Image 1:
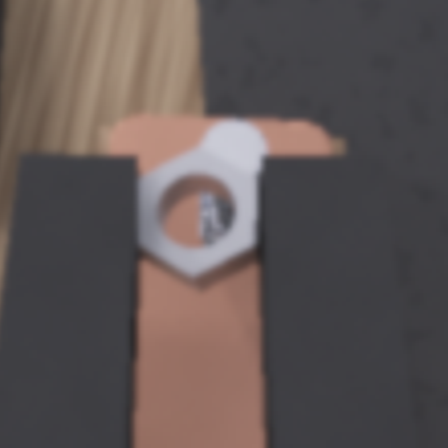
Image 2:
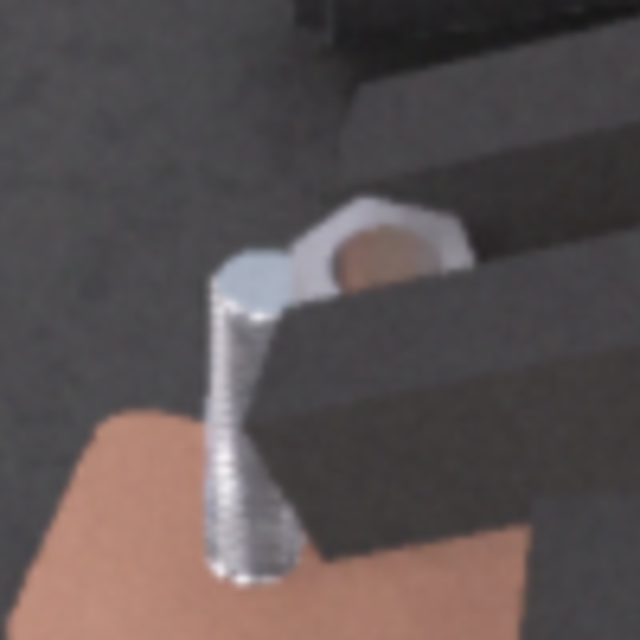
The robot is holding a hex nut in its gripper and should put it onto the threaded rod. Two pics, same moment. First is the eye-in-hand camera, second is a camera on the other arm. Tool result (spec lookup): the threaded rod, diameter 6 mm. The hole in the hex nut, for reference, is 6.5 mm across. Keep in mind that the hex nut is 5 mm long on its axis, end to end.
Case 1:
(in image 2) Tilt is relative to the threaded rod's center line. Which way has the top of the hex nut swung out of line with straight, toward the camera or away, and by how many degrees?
Toward the camera, 6°
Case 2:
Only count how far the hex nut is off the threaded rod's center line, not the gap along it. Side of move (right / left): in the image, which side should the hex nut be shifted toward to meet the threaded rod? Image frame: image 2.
Left
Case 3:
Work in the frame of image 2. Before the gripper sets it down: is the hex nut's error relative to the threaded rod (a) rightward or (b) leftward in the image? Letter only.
a
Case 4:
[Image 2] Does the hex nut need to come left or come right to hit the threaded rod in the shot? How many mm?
Left, 6.9 mm
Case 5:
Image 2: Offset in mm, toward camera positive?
4.0 mm
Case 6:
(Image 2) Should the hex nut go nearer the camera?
No
